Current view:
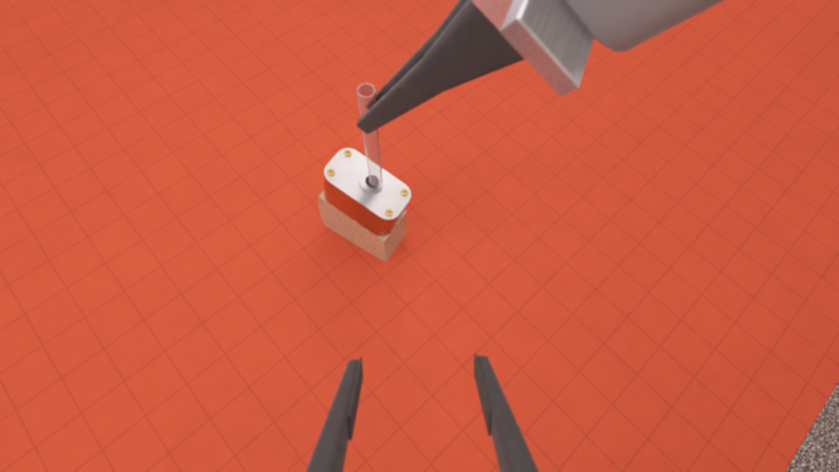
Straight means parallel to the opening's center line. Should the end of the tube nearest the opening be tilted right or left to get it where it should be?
left
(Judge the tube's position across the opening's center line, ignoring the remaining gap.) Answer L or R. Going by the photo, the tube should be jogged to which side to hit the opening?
L
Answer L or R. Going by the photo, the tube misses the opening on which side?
R
